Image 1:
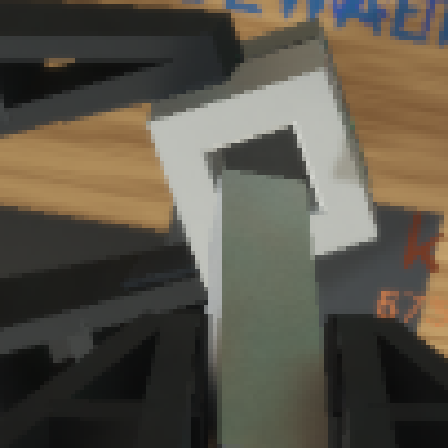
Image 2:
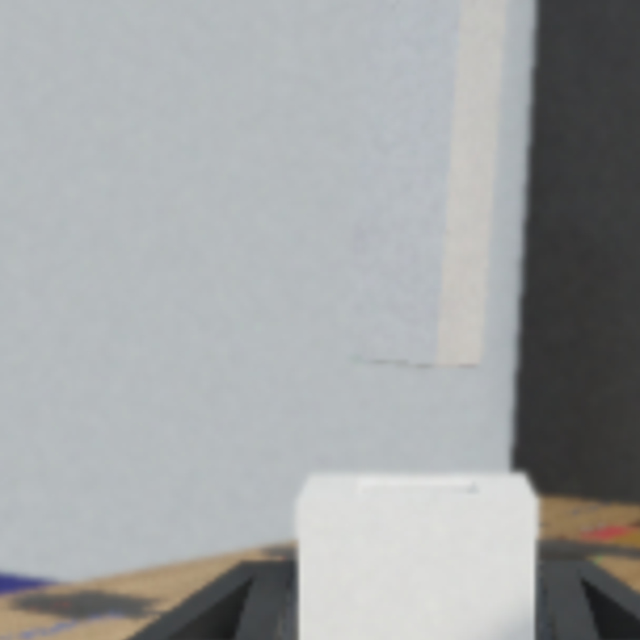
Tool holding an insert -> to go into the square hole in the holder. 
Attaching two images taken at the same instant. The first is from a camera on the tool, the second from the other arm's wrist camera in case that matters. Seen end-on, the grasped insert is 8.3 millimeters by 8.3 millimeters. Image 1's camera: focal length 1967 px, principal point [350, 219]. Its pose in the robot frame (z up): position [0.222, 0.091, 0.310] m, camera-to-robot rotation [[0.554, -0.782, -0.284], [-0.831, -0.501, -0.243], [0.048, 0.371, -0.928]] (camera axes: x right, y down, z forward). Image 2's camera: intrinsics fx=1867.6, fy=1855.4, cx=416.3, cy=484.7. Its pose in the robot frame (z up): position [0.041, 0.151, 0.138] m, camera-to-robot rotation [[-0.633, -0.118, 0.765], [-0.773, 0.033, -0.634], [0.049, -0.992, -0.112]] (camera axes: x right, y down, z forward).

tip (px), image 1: [257, 213]
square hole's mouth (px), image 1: [264, 181]
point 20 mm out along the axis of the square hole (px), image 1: [262, 247]
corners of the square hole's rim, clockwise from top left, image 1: [207, 153], [293, 126], [319, 208], [235, 234]
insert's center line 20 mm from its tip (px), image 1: [260, 300]
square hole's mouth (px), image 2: [416, 486]
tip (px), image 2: [413, 364]
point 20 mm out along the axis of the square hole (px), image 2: [416, 249]
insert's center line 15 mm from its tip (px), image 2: [426, 184]
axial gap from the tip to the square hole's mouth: 10.4 mm
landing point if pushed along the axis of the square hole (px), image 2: [413, 486]
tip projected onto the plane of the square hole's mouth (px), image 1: [258, 180]

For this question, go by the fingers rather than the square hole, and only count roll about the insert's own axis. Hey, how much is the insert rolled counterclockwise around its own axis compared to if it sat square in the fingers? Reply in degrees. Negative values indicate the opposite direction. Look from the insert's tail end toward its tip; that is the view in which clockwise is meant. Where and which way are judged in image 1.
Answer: -9

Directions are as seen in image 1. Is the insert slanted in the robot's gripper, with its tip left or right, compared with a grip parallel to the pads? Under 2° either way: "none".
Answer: none

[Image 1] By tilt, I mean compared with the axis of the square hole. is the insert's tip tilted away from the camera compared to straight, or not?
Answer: no

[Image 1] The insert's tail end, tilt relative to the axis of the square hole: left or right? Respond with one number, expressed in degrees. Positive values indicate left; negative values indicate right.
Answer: -1

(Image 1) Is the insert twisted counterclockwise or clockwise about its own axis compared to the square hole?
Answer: clockwise

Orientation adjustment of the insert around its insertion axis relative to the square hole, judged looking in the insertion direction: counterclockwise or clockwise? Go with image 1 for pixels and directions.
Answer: counterclockwise
